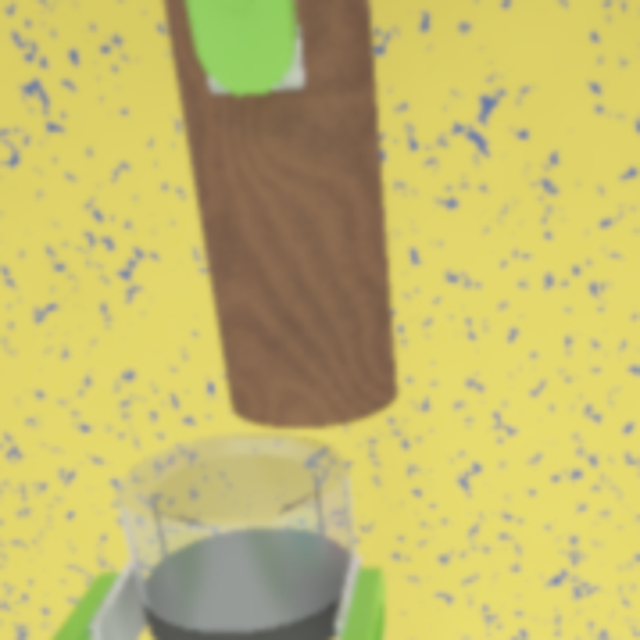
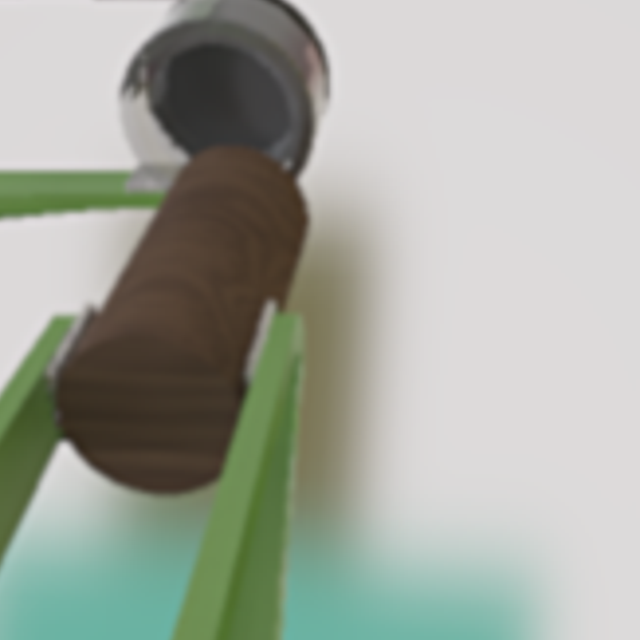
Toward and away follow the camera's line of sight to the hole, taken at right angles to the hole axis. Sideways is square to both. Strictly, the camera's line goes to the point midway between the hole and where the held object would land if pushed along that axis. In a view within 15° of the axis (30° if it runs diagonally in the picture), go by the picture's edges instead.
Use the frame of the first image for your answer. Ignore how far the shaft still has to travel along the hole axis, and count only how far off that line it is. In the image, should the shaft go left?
Yes
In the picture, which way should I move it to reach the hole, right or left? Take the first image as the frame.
left
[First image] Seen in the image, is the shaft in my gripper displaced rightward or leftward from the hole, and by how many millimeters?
Rightward, 13.5 mm
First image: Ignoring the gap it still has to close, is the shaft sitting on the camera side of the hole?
No
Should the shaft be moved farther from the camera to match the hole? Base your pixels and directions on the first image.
No
